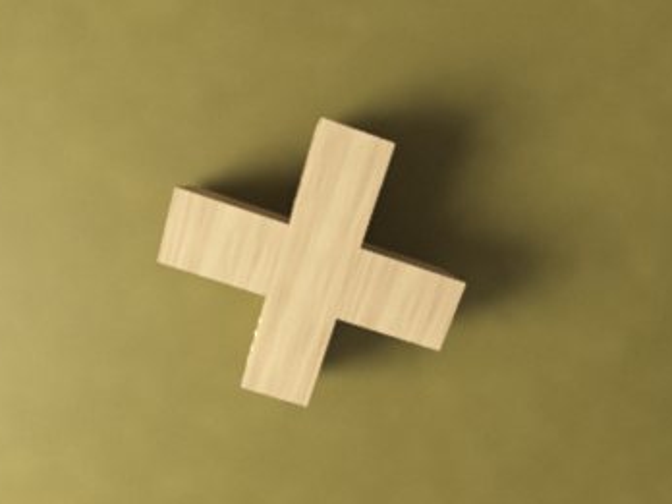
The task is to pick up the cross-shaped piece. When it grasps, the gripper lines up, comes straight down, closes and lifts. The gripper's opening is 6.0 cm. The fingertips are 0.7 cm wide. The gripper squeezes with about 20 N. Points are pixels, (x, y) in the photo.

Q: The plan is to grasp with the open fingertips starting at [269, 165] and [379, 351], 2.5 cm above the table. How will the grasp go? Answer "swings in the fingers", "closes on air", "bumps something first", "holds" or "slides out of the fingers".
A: holds
